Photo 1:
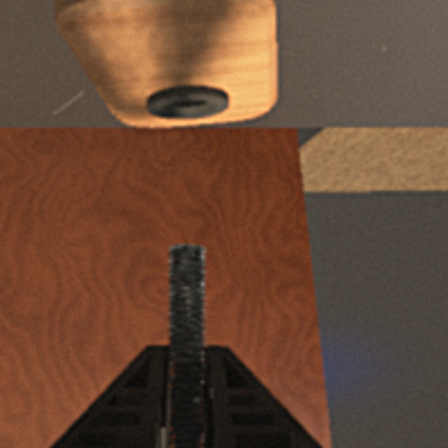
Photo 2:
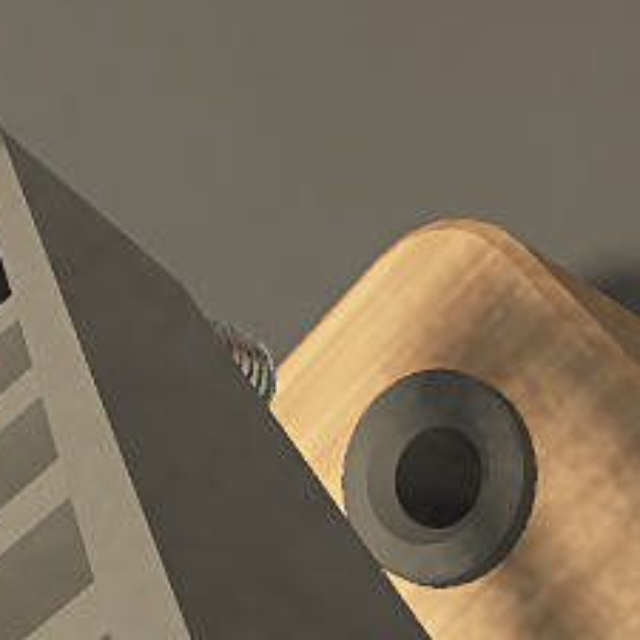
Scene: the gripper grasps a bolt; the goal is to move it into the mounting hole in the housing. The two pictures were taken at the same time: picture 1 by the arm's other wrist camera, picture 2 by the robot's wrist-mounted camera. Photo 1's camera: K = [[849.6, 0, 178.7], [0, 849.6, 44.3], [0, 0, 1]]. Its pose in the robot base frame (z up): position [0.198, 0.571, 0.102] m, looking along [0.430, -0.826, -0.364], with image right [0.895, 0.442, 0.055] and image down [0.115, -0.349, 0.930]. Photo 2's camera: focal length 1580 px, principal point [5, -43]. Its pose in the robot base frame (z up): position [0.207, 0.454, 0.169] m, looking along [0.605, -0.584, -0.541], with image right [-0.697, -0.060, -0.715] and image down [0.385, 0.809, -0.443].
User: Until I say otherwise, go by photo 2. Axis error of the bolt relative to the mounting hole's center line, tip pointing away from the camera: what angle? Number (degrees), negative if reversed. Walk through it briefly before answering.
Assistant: Tip at [234, 384]
10 mm back along its center line: [159, 353]
If it were straight, that would be at [146, 343]
The difference has a component of 14.7 px closer to the camera
At about 9.75 px/mm, that's 14.7 / 9.75 = 1.5 mm
Its rear end leans asin(1.5 / 10) = 9° that way, so its tip points farther from the camera
Answer: 9
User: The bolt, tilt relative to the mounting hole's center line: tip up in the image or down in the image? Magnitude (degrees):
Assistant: 1 degree up
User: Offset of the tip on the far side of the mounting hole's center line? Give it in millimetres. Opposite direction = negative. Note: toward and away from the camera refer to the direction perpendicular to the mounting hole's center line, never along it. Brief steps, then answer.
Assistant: Photo 2: tip at [234, 384], mounting hole at [426, 471]
Photo 1: tip at [187, 248], mounting hole at [188, 109]
Let g be the gap along the axis, d the offset away from photo 2's camera, and s the offset downward in photo 2
s ≈ 0.2 mm
In photo 2 it looks 15.0 mm out along the axis: 0.59 g + 0.81 d = 15.0
In photo 1 it looks 29.1 mm out along the axis: 0.96 g + 0.25 d - 0.15 s = 29.1
Solving: g = 31.5 mm, d = -4.4 mm
Answer: -4.4
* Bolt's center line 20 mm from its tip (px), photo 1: [187, 348]
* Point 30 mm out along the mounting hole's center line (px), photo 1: [196, 242]
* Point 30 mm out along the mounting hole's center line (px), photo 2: [209, 369]
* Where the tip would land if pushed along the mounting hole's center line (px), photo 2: [465, 492]
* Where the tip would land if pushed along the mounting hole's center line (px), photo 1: [178, 104]
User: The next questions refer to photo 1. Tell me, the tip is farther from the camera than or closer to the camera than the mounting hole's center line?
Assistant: Closer
